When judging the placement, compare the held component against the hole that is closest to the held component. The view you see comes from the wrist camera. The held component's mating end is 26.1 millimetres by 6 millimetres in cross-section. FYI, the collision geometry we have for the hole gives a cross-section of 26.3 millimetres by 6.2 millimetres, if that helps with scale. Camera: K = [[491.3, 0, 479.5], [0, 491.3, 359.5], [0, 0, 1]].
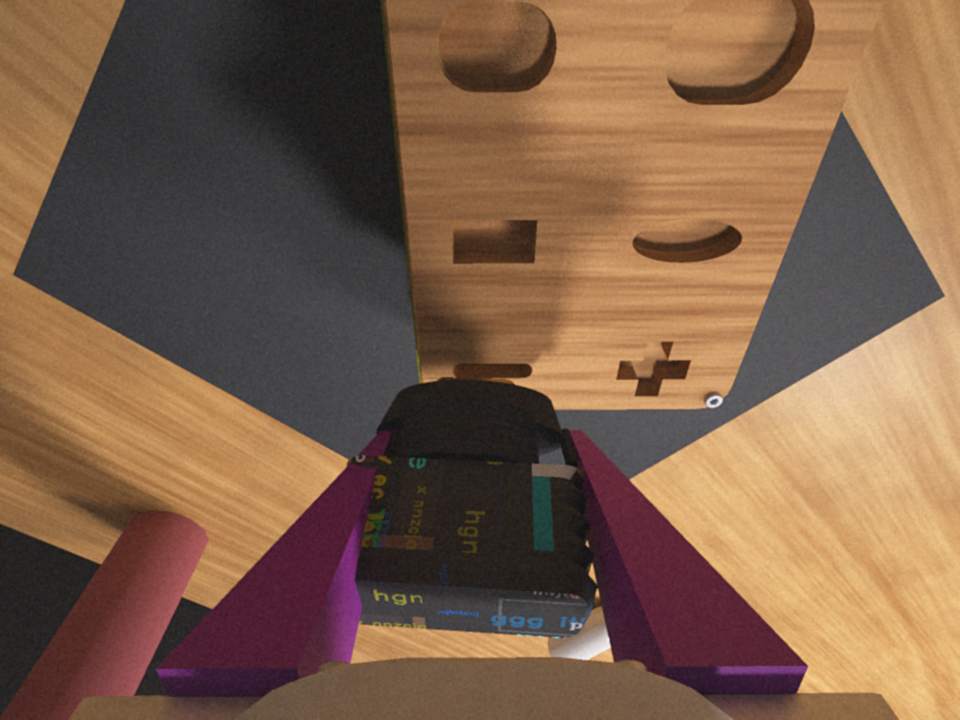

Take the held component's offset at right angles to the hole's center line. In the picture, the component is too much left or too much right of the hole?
Too much left
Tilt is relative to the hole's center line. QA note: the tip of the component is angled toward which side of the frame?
Right
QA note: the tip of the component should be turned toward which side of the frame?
Left
